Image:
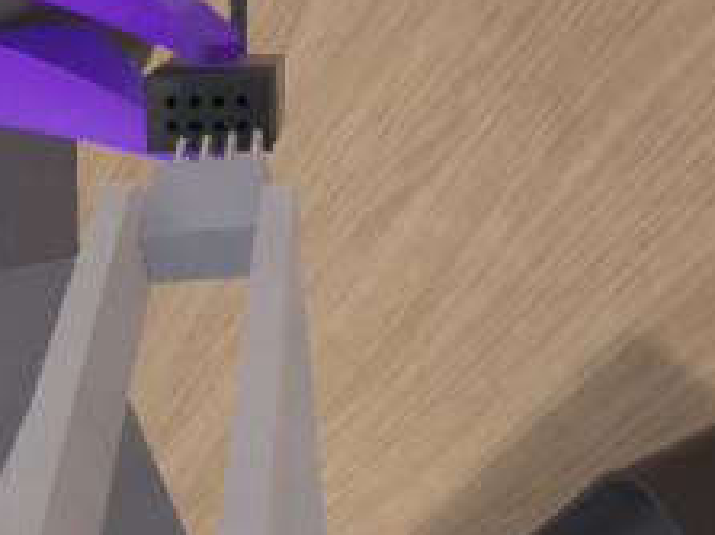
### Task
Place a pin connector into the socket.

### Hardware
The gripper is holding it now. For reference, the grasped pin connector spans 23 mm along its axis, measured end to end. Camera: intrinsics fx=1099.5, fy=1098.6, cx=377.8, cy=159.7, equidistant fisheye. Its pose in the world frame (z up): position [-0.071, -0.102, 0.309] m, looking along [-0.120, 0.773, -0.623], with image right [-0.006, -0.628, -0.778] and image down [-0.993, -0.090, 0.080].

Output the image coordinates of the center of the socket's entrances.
(206, 114)
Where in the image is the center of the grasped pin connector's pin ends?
(222, 147)
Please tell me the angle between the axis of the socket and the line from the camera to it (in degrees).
14°
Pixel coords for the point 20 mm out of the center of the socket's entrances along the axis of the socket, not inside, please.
(180, 144)
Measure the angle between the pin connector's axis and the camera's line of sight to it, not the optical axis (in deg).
37°
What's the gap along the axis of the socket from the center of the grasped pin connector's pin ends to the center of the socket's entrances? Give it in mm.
Can't tell exactly when looking along the axis: probably 5 to 22 mm. A side view would help.
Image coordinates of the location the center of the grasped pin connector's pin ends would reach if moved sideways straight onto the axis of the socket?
(198, 124)
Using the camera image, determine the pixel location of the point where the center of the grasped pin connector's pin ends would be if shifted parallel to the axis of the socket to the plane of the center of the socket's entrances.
(230, 137)
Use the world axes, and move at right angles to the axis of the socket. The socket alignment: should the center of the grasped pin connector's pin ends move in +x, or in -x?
+x
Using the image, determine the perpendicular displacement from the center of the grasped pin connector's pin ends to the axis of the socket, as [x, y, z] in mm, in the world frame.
[3.3, 1.8, 2.8]
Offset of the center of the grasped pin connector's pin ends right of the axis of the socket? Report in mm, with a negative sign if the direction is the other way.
+3
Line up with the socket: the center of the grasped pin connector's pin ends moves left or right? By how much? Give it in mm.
Left, 3 mm
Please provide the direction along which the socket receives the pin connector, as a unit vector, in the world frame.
[0.11, 0.76, -0.63]
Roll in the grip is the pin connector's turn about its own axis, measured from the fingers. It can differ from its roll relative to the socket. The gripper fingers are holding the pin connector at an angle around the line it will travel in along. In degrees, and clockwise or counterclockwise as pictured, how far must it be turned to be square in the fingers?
6 degrees, clockwise
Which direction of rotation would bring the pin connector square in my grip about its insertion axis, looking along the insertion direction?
Clockwise
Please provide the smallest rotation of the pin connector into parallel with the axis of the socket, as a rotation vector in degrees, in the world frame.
[-1, 15, 18]
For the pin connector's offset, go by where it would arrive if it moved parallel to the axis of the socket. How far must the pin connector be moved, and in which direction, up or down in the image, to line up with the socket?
3 mm up
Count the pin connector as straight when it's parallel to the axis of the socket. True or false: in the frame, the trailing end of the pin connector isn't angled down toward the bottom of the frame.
False
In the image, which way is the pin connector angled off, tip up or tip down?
Tip up
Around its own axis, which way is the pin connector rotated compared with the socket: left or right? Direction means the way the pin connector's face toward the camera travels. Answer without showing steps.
Left
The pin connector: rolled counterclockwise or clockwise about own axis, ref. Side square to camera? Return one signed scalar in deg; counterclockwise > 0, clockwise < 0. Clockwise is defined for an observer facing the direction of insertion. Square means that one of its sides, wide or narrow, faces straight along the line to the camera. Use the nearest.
+20
